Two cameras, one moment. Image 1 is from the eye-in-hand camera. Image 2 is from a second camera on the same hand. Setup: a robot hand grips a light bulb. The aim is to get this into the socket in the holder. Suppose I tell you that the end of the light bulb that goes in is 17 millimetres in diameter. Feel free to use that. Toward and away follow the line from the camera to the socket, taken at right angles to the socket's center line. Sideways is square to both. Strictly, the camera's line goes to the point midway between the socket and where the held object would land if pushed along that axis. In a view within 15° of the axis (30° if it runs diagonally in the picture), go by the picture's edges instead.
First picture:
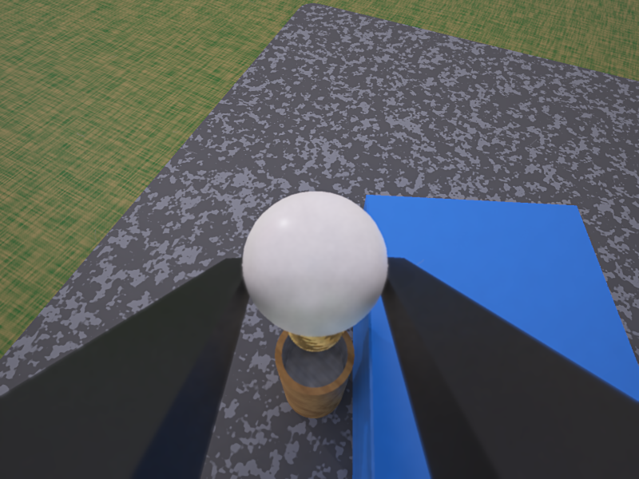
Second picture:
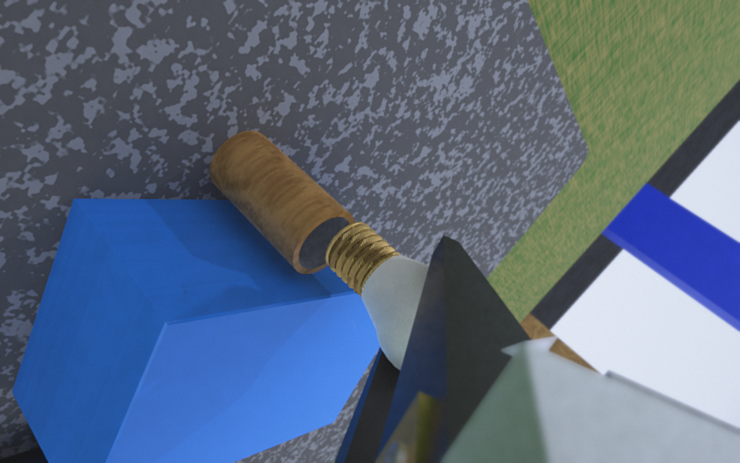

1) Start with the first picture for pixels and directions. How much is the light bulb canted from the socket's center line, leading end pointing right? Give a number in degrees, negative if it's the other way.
0
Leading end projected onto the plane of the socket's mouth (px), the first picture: (315, 325)
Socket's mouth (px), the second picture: (324, 243)
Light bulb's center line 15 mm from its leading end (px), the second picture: (379, 275)
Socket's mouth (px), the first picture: (314, 353)
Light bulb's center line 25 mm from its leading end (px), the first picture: (315, 285)
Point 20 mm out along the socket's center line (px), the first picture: (315, 328)
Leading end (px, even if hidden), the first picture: (315, 324)
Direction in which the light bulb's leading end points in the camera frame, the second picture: [-0.65, -0.58, 0.49]
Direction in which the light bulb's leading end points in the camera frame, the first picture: [-0.03, 0.54, 0.84]
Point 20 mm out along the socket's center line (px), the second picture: (370, 287)

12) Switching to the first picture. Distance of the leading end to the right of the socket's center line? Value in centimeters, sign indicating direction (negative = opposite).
0.01
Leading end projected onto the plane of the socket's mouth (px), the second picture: (343, 241)

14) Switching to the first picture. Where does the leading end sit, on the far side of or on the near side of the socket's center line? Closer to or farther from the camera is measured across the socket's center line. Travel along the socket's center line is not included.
Far side

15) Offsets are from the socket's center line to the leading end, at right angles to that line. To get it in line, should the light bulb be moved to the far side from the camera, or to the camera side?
To the camera side, 8.0 mm.
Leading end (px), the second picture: (345, 243)
